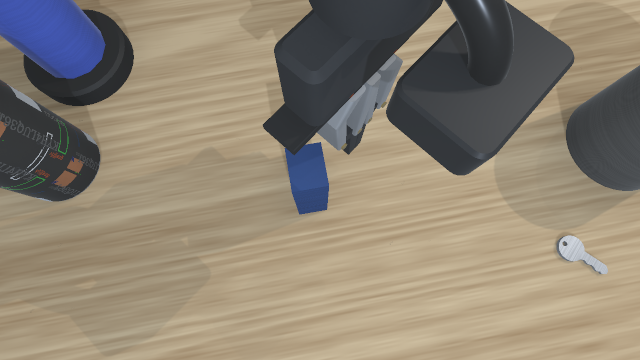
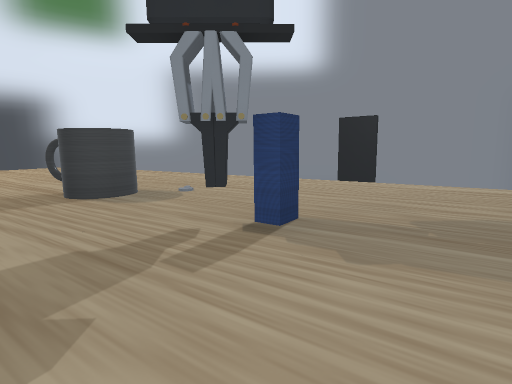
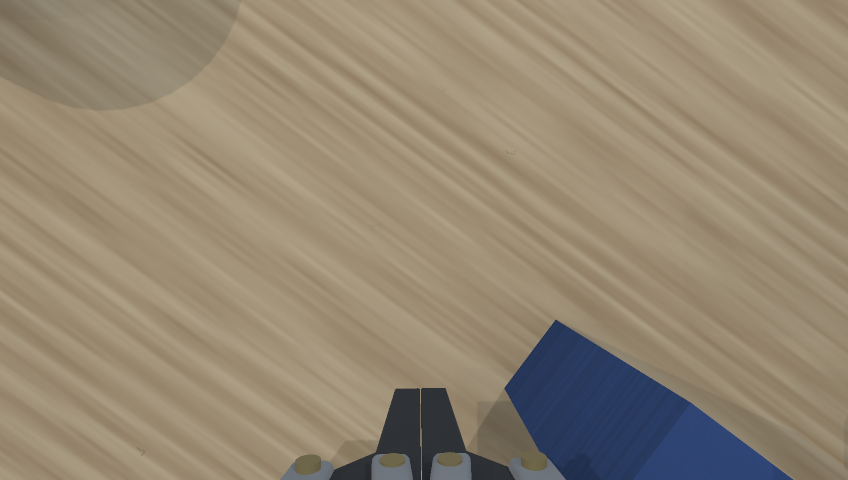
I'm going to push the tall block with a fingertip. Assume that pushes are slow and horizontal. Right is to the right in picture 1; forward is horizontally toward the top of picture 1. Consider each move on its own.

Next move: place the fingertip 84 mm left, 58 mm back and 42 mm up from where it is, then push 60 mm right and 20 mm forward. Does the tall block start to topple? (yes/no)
yes

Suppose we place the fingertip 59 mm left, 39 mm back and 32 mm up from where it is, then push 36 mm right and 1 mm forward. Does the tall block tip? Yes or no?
Yes
